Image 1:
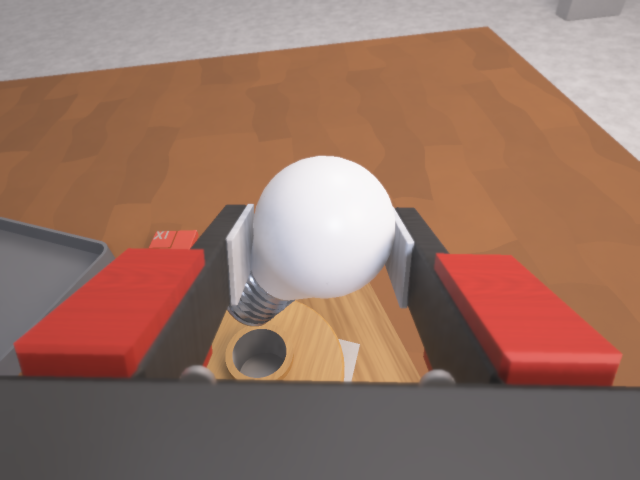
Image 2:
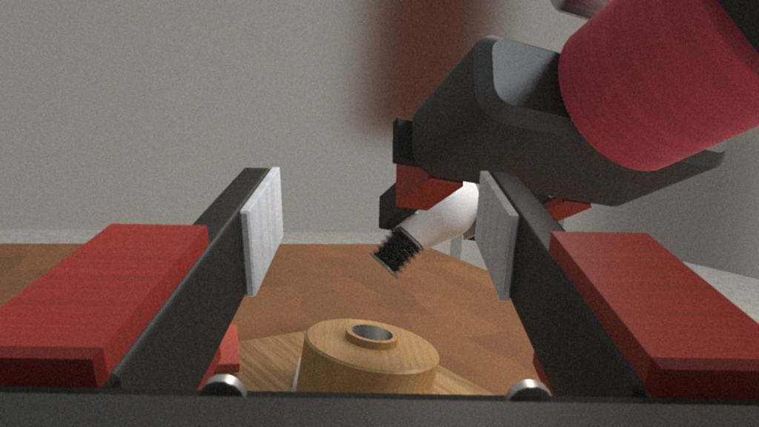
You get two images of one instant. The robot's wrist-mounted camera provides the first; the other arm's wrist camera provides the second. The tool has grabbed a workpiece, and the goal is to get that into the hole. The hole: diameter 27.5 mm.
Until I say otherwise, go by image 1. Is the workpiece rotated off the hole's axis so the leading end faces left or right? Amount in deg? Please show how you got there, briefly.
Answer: Leading end at (248,300)
50 mm back along its center line: (314,237)
If it were straight, that would be at (232,215)
The difference has a component of 76.8 px right
At about 2.85 px/mm, that's 76.8 / 2.85 = 26.9 mm
Its back end leans asin(26.9 / 50) = 33° that way, so its leading end points left
So: left, 33 degrees
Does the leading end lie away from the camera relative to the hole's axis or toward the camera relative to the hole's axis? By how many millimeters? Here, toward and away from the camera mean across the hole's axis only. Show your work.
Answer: Image 1: leading end at (248,300), hole at (259,352)
Image 2: leading end at (382,266), hole at (372,332)
Let g be the gap along the axis, d the offset away from image 1's camera, and s the offset to the right in image 1
s ≈ -0.5 mm
In image 1 it looks 22.3 mm out along the axis: 0.49 g + 0.87 d = 22.3
In image 2 it looks 41.8 mm out along the axis: 0.95 g + 0.26 d + 0.19 s = 41.8
Solving: g = 43.8 mm, d = 0.9 mm
So: away, 0.9 mm
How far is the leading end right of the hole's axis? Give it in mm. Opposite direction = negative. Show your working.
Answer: Leading end at (248,300), hole at (259,352)
Gap along the axis ≈ 44.1 mm
Pushed straight in, it lands at (258,350)
Its miss has a component of 1.0 px left
Scale that way ≈ 2.0 px/mm
Offset = 1.0 / 2.0 = 0.5 mm
So: -0.5
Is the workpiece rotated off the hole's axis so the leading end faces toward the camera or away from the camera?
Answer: away
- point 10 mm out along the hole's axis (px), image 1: (257,342)
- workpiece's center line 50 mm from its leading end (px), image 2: (435,209)
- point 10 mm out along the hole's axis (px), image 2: (374,317)
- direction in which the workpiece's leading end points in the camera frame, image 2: [-0.68, 0.73, -0.08]
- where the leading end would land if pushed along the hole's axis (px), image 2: (370,331)
